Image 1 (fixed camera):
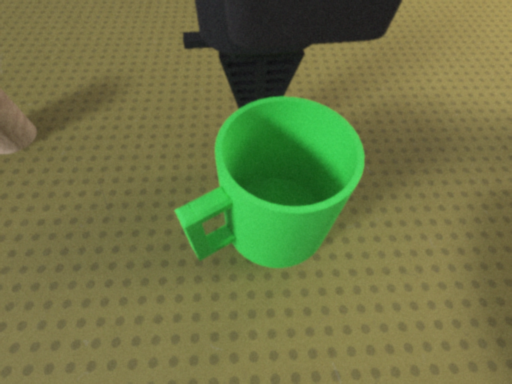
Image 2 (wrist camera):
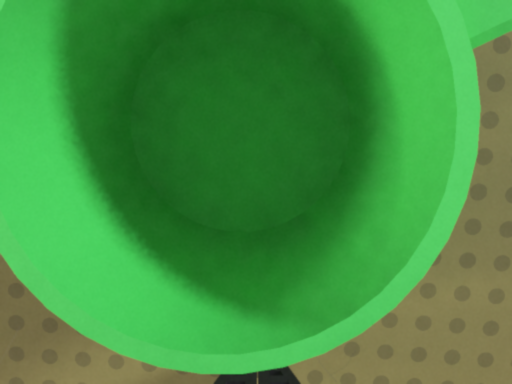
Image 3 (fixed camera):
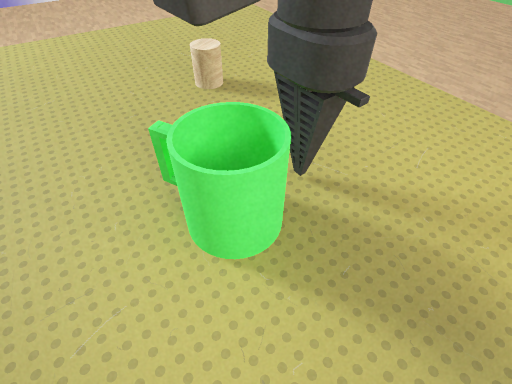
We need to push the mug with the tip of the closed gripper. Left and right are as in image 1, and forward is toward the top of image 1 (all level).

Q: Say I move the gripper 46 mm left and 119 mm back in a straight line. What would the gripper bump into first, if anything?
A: The mug
